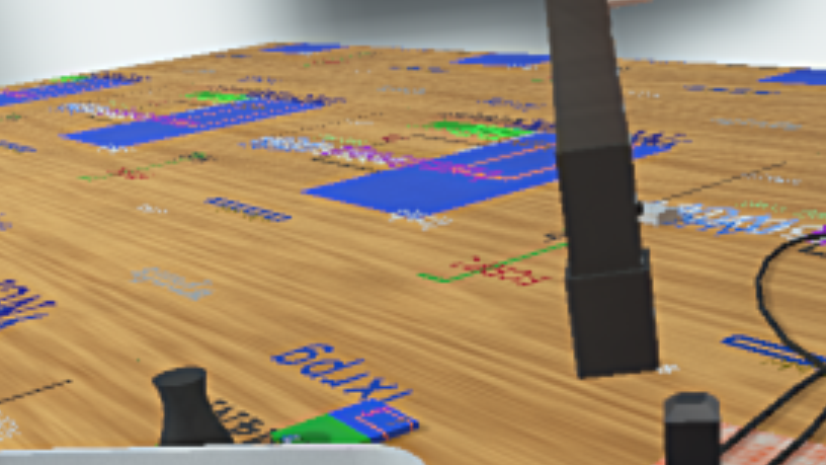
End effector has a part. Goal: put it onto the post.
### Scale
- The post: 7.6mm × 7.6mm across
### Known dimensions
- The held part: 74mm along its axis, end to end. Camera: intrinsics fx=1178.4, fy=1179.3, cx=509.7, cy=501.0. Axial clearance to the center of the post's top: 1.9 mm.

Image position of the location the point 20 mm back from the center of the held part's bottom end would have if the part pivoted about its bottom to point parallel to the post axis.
(611, 222)
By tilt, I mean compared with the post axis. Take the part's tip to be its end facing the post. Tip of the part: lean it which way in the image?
Left
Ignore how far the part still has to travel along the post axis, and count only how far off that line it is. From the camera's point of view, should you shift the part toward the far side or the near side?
The near side
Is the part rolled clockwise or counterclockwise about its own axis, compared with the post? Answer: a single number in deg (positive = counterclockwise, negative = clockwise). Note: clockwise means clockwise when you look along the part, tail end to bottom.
1.5
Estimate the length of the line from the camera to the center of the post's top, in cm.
16.2 cm
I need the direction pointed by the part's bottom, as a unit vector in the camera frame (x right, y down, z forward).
[0.15, 0.88, 0.45]
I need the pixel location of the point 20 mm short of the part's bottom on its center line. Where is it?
(602, 223)
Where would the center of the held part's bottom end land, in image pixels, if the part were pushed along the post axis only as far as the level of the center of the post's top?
(619, 373)
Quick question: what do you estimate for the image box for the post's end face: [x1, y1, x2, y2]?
[675, 391, 706, 404]
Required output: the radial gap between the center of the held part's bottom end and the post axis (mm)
14
